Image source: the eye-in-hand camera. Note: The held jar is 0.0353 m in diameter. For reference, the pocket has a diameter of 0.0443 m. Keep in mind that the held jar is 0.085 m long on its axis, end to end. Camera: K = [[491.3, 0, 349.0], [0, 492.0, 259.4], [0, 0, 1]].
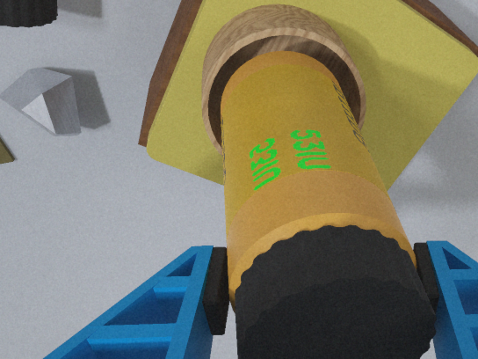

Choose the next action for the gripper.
It's lined up and straight, so slide it straight in.

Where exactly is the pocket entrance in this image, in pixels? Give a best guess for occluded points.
(286, 114)

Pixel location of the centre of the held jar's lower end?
(283, 110)

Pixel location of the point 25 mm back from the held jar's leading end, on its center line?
(294, 156)

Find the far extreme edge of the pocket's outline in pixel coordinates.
(301, 175)

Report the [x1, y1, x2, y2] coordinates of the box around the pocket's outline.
[208, 35, 360, 177]

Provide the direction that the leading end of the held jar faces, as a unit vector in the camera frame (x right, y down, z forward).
[-0.21, -0.68, 0.70]

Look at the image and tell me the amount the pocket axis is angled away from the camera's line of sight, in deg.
28

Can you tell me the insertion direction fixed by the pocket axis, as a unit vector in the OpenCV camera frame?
[-0.20, -0.68, 0.70]

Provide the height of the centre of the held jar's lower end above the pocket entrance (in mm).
0.2

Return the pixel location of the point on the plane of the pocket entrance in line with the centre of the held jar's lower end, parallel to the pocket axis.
(283, 109)
